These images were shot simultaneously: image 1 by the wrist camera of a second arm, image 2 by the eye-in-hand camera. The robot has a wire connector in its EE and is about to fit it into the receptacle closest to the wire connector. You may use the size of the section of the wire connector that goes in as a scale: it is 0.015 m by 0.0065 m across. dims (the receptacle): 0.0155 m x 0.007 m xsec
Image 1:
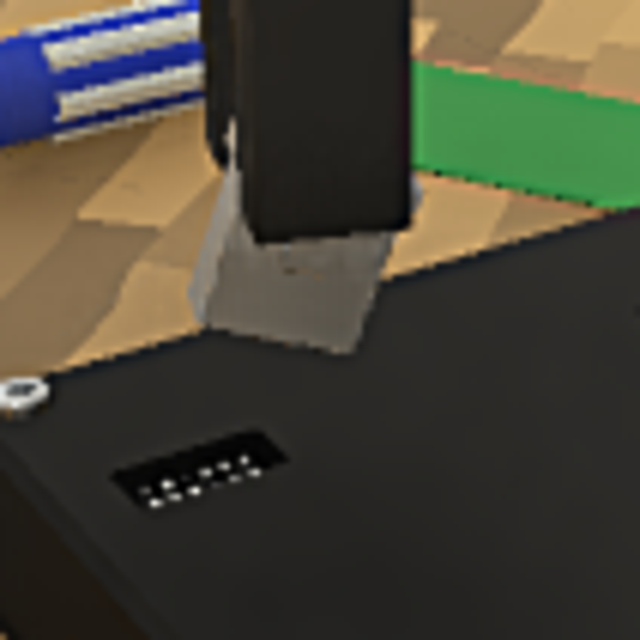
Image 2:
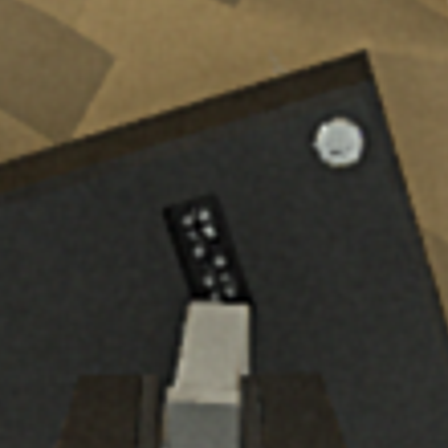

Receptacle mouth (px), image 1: x=200, y=467
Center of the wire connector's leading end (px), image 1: x=269, y=324
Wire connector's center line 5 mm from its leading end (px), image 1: x=286, y=276
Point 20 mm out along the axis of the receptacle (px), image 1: x=190, y=271
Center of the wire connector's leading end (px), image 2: x=220, y=355
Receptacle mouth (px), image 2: x=208, y=260
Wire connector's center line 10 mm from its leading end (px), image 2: x=211, y=415
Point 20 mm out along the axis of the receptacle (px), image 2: x=196, y=316
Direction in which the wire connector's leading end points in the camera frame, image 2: [0.10, -0.60, 0.79]
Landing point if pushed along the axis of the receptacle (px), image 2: x=226, y=318
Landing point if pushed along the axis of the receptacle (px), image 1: x=272, y=445
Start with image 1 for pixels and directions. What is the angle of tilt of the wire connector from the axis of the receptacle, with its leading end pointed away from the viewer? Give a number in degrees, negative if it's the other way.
-0.7
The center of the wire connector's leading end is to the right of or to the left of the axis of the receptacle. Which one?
Right
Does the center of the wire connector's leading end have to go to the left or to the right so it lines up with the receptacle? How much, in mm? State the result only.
6.8 mm left
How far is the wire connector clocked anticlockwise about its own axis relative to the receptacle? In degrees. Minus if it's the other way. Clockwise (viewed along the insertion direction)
-18.4
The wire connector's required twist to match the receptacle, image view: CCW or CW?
CCW
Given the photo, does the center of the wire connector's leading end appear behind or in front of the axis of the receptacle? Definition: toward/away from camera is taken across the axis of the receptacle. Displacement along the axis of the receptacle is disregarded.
Behind
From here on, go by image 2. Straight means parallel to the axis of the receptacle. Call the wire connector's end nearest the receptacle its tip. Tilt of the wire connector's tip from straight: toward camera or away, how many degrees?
Toward, 19.3°
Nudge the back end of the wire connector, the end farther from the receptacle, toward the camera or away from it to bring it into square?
Toward the camera
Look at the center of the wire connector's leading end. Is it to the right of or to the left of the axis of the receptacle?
Right
